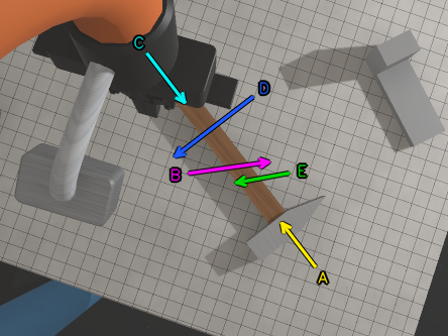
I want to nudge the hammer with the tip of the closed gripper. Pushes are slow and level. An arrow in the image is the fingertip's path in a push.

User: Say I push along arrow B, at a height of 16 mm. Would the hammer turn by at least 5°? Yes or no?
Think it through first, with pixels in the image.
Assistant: The push goes from (189, 173) to (268, 162).
In the image, it goes mostly right.
The center of mass is at (274, 218).
The push's line passes above the center of mass.
Pushing right, above the center of mass, turns it clockwise.
Answer: Yes
